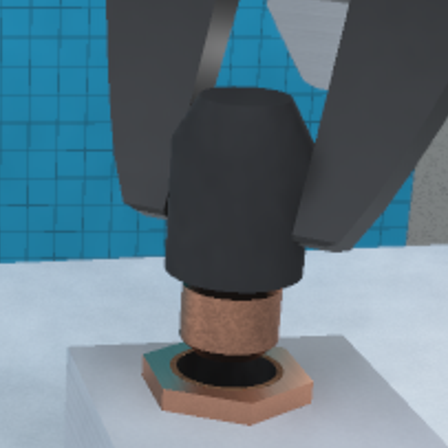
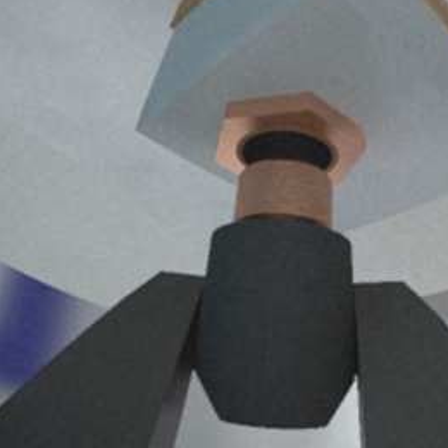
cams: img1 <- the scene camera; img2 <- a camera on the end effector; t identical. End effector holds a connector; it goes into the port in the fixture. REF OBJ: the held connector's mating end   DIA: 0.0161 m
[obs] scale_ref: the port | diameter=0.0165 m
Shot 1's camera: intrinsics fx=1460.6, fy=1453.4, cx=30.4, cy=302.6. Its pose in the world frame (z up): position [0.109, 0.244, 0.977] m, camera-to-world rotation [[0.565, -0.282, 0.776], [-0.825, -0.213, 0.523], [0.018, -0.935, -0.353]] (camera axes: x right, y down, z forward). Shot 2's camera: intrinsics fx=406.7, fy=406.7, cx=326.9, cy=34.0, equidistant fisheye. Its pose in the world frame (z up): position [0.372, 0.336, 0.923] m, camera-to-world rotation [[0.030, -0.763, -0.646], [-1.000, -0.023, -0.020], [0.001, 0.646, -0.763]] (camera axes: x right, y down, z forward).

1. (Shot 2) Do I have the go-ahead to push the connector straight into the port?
Yes. It's lined up and straight, so slide it straight in.

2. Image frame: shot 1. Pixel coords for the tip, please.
(227, 349)

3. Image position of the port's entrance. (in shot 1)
(226, 367)

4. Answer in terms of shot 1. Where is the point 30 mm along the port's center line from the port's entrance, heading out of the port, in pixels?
(238, 193)

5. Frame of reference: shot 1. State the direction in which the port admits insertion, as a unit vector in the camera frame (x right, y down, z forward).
[-0.02, 0.94, 0.35]

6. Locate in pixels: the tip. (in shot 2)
(285, 172)

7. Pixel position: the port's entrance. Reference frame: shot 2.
(286, 156)

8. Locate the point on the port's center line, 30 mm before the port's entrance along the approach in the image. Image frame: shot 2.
(276, 323)

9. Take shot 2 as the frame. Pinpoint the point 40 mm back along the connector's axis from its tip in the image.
(273, 409)

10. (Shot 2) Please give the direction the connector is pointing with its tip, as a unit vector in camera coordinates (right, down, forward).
[0.00, -0.65, 0.76]

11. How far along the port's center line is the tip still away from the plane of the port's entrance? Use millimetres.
3.3 mm

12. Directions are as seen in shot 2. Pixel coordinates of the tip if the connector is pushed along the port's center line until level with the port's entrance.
(287, 156)

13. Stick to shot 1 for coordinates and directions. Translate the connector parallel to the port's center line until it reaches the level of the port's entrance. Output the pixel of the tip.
(226, 367)

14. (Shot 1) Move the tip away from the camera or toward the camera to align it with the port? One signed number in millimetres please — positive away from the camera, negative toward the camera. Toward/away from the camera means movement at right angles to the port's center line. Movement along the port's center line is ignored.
0.1
